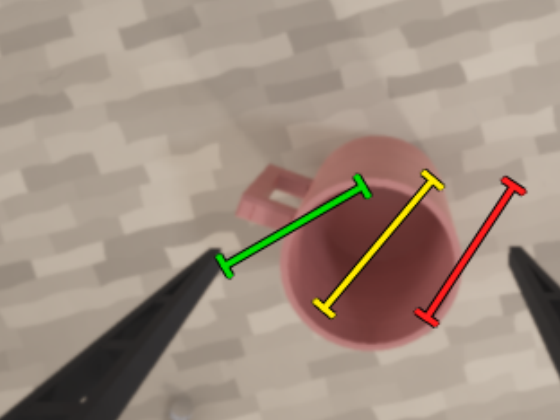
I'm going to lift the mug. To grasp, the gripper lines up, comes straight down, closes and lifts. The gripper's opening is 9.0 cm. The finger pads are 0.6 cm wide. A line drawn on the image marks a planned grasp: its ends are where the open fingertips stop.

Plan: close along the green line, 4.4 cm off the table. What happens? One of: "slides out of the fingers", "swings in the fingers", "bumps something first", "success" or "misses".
success
